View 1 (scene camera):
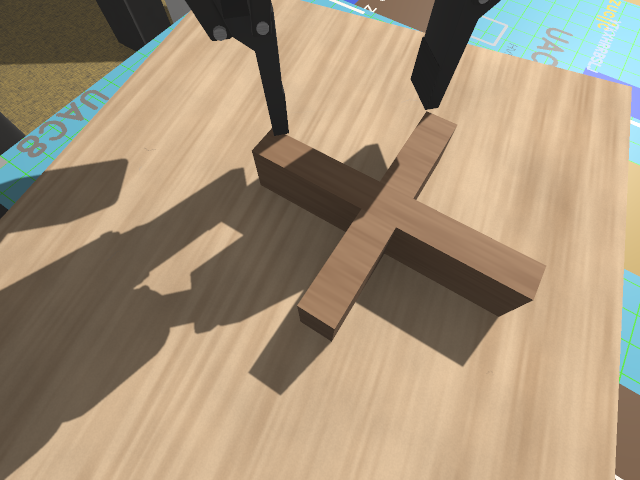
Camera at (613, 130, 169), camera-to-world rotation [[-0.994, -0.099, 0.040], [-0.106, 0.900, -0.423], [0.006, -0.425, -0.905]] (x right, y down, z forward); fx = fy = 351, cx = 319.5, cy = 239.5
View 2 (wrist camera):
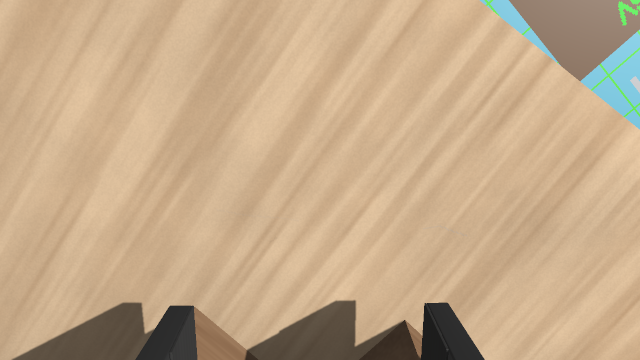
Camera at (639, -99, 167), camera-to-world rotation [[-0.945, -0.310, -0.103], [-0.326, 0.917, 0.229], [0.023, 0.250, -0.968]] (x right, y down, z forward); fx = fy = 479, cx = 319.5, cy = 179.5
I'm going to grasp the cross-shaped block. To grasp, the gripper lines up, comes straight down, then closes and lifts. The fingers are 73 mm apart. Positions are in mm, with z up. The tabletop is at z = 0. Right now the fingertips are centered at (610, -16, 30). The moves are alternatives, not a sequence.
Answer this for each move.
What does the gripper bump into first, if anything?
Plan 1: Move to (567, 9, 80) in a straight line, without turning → Nothing
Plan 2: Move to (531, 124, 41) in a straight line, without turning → Nothing
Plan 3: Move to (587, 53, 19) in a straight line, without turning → The cross-shaped block
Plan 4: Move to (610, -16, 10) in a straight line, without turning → The cross-shaped block
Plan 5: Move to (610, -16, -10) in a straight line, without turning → The cross-shaped block
